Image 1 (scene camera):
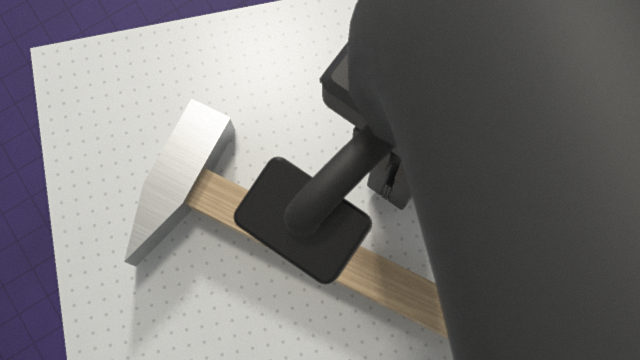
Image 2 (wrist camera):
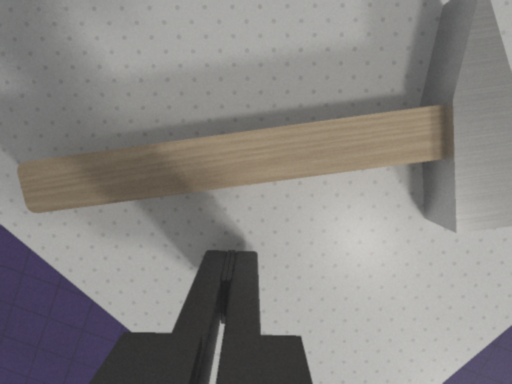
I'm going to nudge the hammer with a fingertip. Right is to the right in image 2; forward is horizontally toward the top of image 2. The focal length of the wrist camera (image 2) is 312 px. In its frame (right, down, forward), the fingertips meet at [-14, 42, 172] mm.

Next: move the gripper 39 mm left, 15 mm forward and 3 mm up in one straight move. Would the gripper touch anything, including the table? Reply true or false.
false

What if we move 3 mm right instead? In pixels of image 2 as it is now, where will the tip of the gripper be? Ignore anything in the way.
[236, 267]

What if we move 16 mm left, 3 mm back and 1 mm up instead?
[202, 274]

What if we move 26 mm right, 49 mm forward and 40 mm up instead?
[288, 191]

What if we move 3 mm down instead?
[231, 266]

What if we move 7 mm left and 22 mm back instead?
[219, 304]
